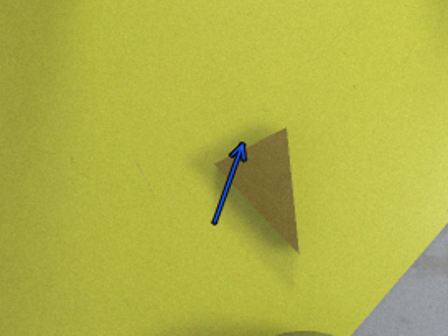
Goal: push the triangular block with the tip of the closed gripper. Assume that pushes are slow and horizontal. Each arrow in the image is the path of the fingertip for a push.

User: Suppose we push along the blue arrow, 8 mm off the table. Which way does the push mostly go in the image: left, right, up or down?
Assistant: up

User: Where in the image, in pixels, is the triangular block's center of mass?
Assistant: [266, 183]

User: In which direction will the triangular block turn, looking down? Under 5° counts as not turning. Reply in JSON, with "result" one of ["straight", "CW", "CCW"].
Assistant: {"result": "CW"}
